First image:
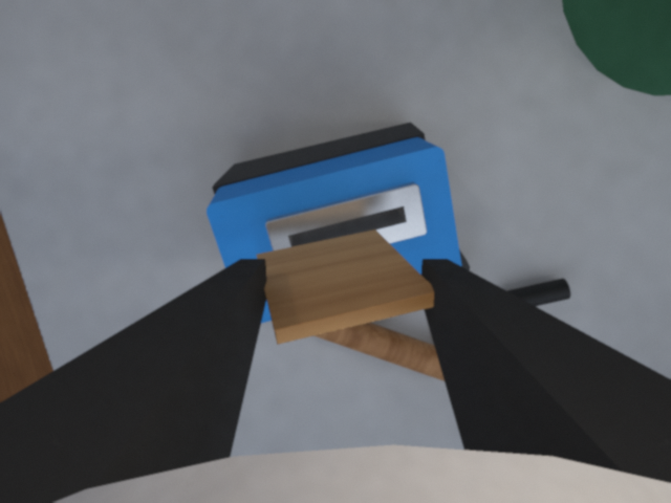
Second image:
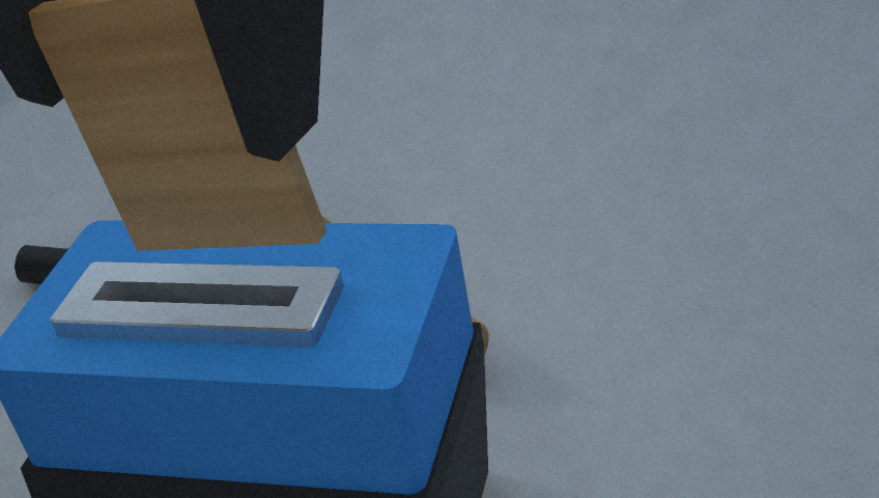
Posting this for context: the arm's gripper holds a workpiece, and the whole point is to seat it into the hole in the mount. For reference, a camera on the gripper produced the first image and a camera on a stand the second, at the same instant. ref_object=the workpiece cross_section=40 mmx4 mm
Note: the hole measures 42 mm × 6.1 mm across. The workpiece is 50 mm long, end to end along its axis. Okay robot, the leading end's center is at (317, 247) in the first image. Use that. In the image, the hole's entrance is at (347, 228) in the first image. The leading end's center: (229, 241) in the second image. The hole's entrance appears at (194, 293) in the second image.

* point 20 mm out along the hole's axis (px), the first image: (355, 247)
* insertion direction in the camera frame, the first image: [-0.10, -0.34, 0.94]
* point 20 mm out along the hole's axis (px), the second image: (165, 209)
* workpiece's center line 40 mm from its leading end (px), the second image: (146, 46)
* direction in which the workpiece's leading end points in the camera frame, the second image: [0.26, 0.82, 0.51]
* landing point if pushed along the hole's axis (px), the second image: (247, 297)
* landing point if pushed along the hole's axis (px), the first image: (315, 234)
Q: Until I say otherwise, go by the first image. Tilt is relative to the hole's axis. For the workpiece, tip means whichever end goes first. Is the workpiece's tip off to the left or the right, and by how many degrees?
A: The left, 7°
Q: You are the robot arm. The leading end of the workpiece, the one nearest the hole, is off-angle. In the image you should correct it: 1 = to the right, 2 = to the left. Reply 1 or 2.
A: 1
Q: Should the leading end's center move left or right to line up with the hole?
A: right
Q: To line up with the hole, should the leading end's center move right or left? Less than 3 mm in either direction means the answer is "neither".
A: right
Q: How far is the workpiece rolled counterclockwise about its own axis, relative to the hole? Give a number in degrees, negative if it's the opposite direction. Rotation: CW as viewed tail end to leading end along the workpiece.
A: -6
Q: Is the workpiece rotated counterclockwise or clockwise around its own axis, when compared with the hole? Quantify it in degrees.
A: clockwise, 6 degrees
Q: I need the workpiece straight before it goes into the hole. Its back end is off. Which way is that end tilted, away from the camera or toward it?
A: Away from the camera.
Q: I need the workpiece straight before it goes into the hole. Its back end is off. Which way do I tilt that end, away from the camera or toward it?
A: Toward the camera.
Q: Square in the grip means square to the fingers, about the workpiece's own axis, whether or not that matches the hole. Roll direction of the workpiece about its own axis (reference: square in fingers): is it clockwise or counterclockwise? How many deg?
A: counterclockwise, 8 degrees
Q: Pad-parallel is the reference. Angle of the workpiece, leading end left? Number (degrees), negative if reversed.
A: 13
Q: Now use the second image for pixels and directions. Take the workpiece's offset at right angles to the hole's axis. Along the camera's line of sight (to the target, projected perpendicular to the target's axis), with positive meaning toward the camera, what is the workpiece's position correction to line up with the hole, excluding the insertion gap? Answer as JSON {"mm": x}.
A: {"mm": -6.9}
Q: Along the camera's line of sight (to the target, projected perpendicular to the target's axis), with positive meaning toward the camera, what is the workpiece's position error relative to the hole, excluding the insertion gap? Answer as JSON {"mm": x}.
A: {"mm": 6.9}
